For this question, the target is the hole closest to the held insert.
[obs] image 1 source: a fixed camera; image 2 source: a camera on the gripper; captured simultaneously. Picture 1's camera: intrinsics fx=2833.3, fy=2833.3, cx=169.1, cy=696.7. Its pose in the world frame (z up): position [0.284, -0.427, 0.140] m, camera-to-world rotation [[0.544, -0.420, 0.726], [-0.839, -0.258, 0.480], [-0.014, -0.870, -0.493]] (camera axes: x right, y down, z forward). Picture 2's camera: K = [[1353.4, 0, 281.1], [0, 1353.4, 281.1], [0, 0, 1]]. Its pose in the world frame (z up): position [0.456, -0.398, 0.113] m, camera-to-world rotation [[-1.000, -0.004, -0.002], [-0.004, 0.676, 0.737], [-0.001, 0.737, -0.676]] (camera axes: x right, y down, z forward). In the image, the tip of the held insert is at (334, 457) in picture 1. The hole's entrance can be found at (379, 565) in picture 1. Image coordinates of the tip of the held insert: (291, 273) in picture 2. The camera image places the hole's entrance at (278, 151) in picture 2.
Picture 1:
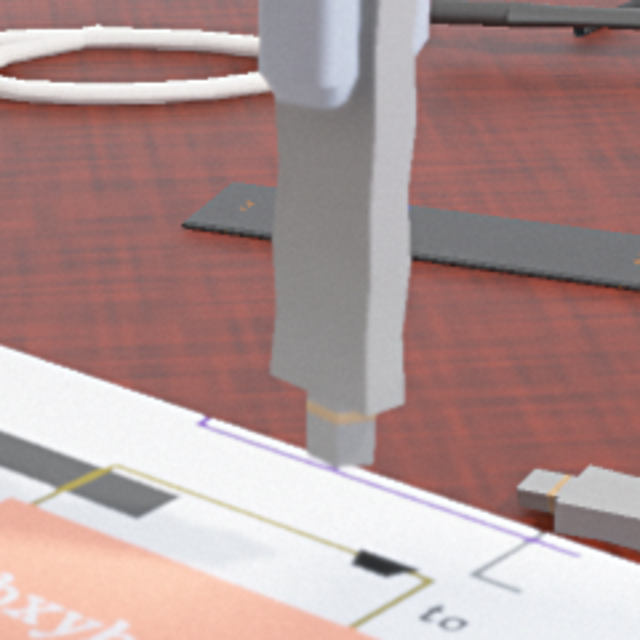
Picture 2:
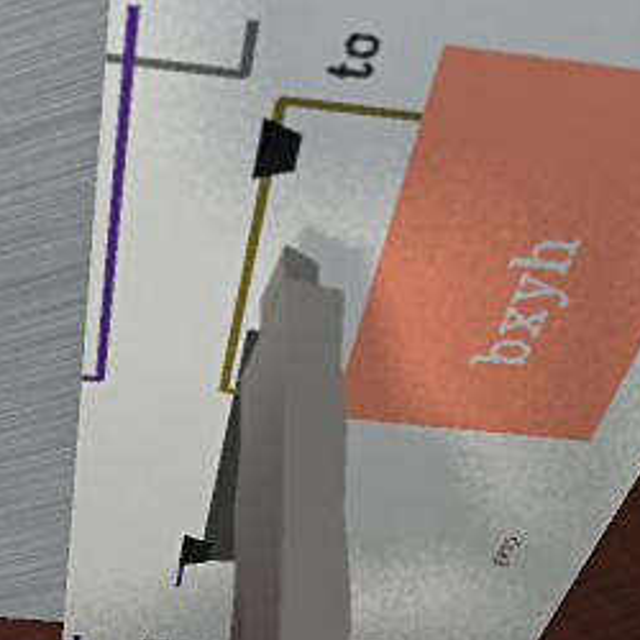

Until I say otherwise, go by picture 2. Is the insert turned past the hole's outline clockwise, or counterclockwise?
clockwise

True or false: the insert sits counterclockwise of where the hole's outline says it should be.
False.

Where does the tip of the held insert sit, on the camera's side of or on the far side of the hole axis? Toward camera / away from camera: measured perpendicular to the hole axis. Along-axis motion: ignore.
far side

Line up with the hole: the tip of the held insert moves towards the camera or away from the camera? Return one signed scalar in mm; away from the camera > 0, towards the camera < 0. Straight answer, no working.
-3.6

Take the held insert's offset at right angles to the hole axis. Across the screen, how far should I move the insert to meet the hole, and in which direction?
0.9 mm to the left

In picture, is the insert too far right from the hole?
Yes
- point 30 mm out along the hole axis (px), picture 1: (388, 192)
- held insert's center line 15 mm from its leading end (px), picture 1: (339, 270)
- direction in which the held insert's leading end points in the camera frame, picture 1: [0.00, 0.87, 0.49]
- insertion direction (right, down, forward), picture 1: [0.01, 0.87, 0.49]
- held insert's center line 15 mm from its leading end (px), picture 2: (288, 451)
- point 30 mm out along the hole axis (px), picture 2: (276, 508)
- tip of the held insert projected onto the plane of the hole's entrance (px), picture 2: (291, 187)
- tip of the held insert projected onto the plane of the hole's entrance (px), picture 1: (332, 559)

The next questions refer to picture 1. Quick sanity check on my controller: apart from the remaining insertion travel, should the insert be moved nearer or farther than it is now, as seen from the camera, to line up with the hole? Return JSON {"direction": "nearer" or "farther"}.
{"direction": "nearer"}

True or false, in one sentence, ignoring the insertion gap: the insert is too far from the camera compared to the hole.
True, it is too far from the camera.
